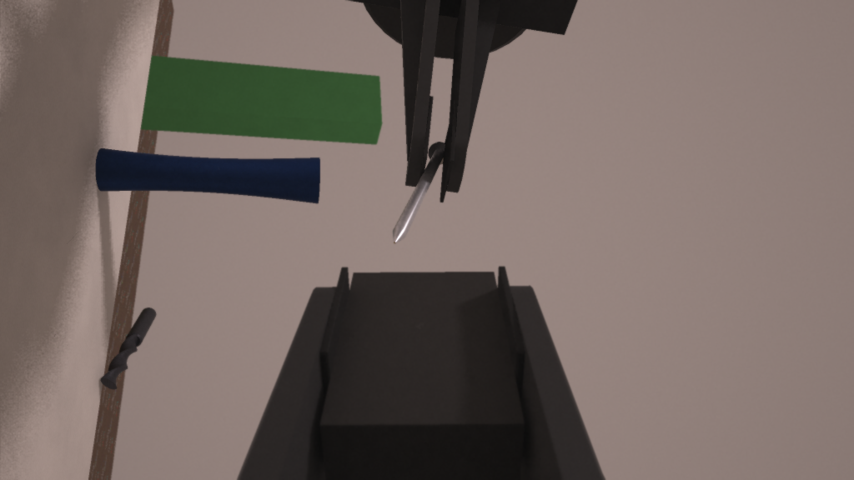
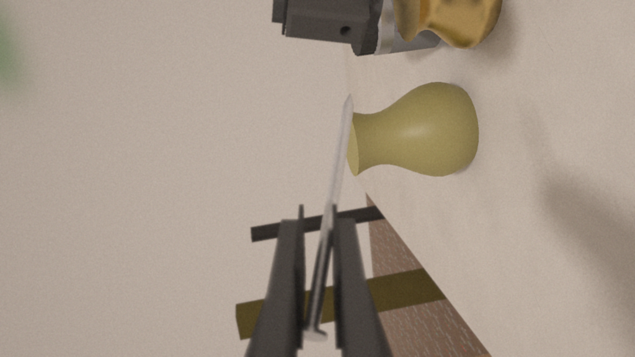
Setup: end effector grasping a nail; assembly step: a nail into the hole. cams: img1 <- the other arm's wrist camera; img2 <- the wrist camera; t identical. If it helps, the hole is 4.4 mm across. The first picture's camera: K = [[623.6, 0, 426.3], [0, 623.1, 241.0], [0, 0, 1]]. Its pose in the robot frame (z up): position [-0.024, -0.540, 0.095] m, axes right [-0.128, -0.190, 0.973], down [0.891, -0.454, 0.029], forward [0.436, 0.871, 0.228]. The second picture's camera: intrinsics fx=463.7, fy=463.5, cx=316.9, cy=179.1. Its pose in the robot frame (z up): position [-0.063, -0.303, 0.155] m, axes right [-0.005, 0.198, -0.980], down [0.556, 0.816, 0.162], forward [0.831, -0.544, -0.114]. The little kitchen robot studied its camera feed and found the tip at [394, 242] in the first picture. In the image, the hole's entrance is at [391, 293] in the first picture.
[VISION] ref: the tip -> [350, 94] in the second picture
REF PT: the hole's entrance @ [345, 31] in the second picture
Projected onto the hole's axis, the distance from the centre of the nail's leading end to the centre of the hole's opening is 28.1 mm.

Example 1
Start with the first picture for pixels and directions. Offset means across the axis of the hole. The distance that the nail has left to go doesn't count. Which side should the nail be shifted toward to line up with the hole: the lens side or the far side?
the lens side

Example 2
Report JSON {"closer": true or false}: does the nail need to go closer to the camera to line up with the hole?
{"closer": true}
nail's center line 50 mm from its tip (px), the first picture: [427, 177]
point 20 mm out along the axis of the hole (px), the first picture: [395, 249]
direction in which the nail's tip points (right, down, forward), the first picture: [-0.16, 0.42, -0.89]
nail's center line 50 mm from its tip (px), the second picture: [327, 231]
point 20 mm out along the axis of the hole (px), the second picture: [348, 71]
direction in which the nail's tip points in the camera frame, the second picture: [0.16, -0.82, 0.55]
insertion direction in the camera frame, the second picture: [-0.01, -0.83, 0.56]
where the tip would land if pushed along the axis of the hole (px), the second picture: [346, 36]
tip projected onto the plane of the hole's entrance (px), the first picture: [388, 302]

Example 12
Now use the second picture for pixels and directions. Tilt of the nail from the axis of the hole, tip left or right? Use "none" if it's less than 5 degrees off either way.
right

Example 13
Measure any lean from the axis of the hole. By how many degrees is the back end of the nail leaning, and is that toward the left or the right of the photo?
9°, toward the left.

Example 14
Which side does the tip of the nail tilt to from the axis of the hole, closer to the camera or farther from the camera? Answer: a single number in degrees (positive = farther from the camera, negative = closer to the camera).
1
